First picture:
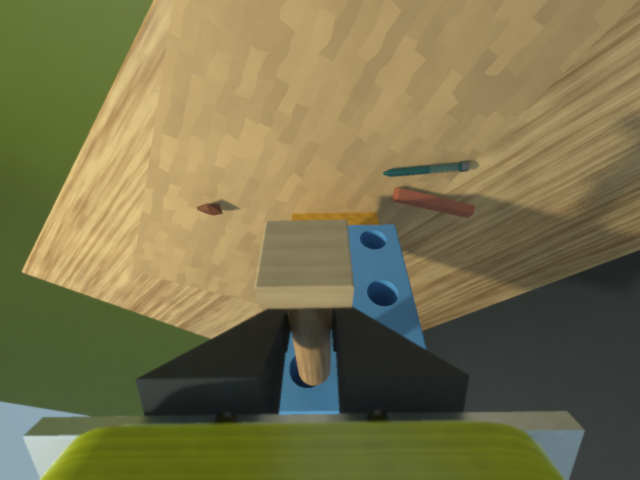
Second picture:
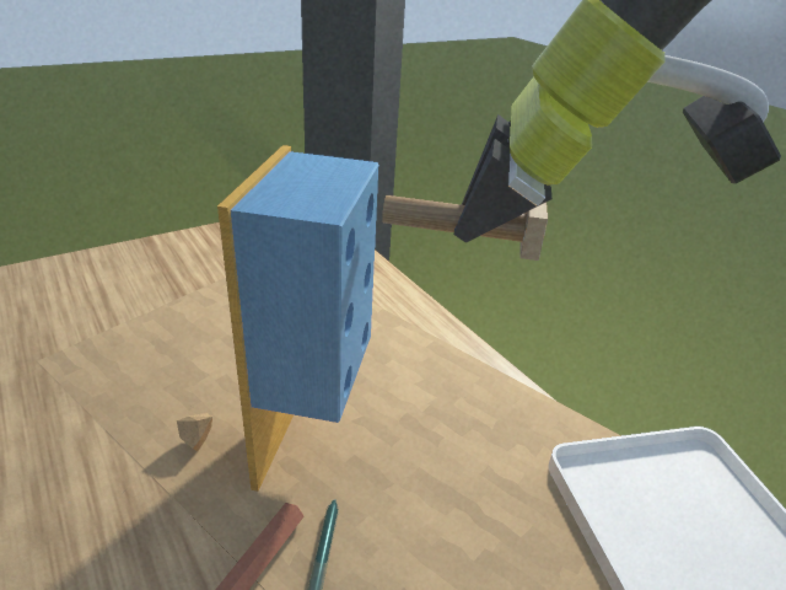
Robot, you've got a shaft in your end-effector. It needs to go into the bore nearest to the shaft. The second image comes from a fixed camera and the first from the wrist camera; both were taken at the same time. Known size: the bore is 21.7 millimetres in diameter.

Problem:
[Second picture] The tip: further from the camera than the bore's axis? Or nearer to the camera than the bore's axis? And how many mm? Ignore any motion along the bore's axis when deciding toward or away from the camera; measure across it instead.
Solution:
5.5 mm nearer
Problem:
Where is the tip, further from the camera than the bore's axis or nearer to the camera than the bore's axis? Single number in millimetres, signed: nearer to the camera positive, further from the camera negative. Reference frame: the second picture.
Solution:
5.5
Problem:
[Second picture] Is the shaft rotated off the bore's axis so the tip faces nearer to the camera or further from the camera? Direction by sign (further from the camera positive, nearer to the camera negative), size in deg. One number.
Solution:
0
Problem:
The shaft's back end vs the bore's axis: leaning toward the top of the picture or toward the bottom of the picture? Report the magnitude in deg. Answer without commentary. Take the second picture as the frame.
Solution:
0°
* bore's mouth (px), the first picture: [307, 368]
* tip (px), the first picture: [314, 368]
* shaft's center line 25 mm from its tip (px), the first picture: [313, 349]
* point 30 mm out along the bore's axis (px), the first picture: [305, 346]
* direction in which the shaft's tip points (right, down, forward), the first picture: [0.02, 0.68, 0.73]
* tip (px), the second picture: [385, 209]
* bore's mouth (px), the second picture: [370, 210]
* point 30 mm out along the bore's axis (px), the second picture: [416, 216]
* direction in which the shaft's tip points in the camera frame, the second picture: [-0.98, -0.15, 0.12]
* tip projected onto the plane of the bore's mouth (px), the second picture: [368, 207]
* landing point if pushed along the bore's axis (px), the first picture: [315, 375]
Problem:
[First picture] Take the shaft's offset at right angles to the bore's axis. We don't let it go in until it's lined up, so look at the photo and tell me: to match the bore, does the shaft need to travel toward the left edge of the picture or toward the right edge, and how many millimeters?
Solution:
Toward the left edge, 3.7 mm
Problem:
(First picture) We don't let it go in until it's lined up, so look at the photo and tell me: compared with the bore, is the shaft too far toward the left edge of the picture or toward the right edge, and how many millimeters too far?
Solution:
Toward the right edge, 3.7 mm
